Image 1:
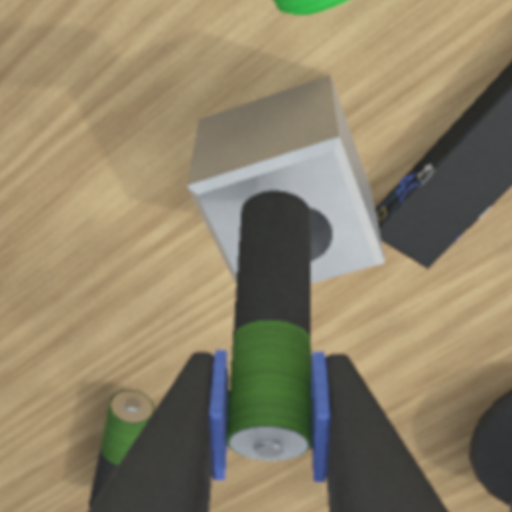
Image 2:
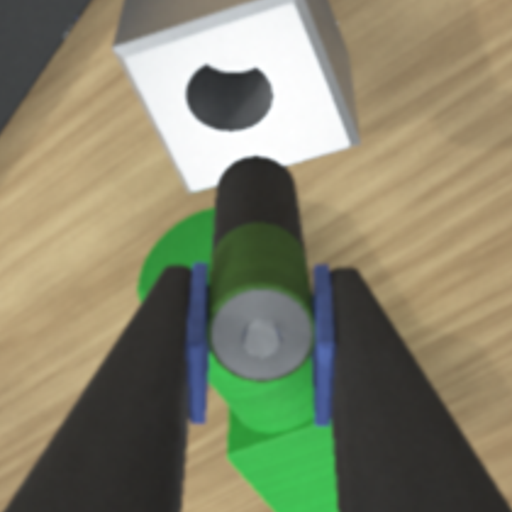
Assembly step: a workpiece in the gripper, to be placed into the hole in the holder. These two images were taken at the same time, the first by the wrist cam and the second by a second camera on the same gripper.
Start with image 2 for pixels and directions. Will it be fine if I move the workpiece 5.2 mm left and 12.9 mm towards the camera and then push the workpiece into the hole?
Not yet. Swing the workpiece's rear end 17 degrees away from the camera, pivoting on its leading end. Then make that move, and push it straight in.
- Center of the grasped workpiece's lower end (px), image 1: [275, 212]
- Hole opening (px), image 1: [296, 235]
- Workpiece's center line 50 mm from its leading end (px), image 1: [268, 444]
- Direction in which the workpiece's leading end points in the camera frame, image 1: [0.05, -0.77, 0.64]
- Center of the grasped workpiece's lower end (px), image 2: [255, 191]
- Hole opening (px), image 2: [229, 96]
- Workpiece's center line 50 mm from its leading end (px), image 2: [261, 335]
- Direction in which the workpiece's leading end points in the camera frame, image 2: [0.01, -0.27, 0.96]
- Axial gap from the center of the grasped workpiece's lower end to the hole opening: 10.6 mm
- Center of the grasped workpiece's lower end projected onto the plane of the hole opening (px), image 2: [256, 155]
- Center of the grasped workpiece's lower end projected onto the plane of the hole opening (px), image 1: [275, 185]
